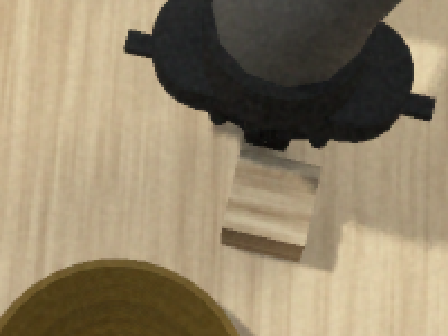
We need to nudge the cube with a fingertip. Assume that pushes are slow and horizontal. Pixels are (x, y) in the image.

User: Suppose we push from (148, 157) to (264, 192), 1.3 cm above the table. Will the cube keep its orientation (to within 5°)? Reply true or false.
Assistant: false
